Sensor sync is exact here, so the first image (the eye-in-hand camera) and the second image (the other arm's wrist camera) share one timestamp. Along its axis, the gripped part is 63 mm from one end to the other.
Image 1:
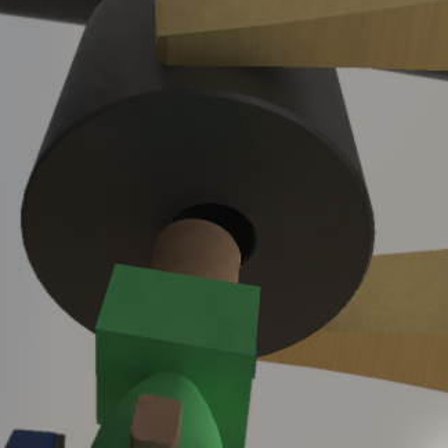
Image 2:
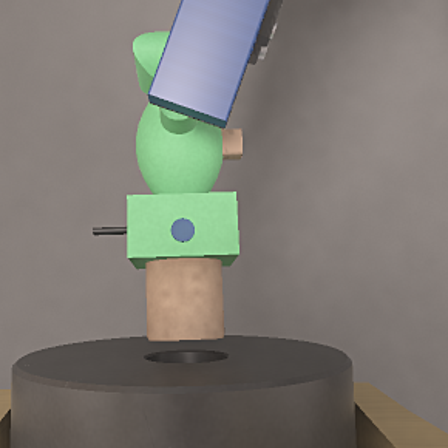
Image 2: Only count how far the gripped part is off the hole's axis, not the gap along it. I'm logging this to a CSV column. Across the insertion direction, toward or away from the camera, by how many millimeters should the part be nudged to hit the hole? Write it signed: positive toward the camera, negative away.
2

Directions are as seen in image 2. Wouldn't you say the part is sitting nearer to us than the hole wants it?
No

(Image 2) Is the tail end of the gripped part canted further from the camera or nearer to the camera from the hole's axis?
further

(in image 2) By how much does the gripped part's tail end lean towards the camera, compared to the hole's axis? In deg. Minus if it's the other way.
-6.1
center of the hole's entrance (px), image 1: [211, 239]
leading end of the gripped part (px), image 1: [198, 250]
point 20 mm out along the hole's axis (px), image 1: [208, 335]
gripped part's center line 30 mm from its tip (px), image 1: [167, 414]
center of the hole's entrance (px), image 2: [186, 356]
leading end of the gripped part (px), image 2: [186, 339]
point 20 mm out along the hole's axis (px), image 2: [184, 250]
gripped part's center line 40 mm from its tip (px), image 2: [179, 142]
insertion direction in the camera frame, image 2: [0.02, 0.99, -0.12]
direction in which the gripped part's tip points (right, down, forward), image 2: [0.03, 0.97, -0.23]
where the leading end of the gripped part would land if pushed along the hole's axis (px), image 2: [186, 354]
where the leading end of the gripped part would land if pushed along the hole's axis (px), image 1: [198, 238]
